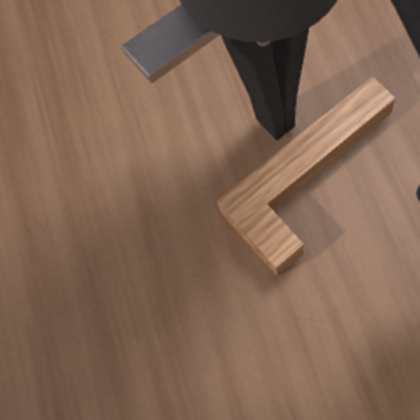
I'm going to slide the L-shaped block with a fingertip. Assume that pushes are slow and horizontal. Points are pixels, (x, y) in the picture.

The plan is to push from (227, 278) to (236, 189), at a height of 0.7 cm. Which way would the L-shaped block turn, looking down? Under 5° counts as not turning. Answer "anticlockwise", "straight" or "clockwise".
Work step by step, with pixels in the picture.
In the picture, it goes mostly up.
The center of mass is at (301, 171).
The push's line passes left of the center of mass.
Pushing up, left of the center of mass, turns it clockwise.
Answer: clockwise
